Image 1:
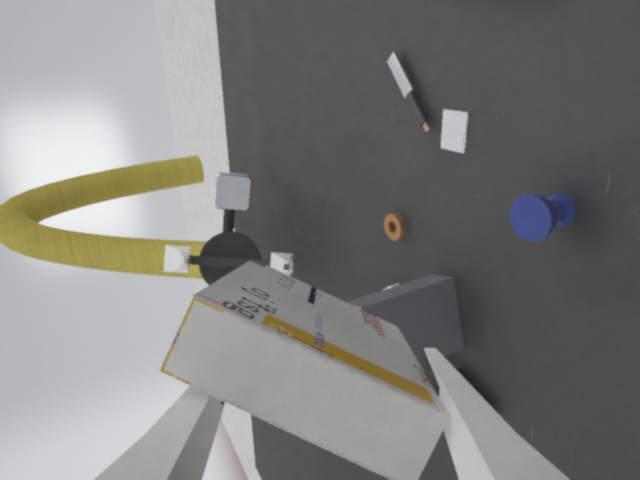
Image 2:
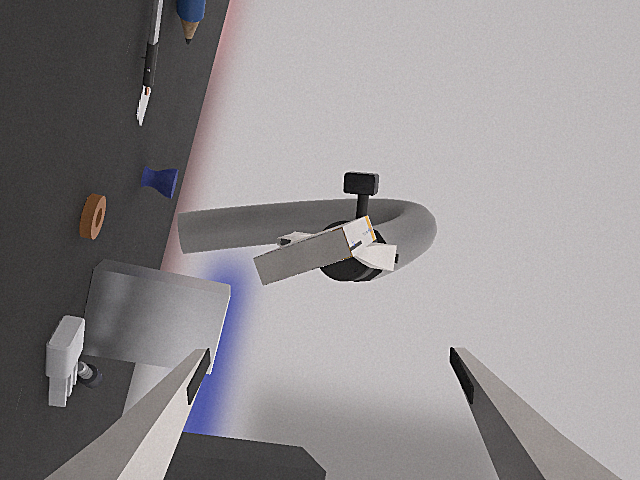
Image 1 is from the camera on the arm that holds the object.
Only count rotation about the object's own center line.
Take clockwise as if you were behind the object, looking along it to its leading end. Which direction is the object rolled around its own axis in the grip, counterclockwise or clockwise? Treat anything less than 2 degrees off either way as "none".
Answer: clockwise
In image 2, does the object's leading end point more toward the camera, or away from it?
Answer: toward
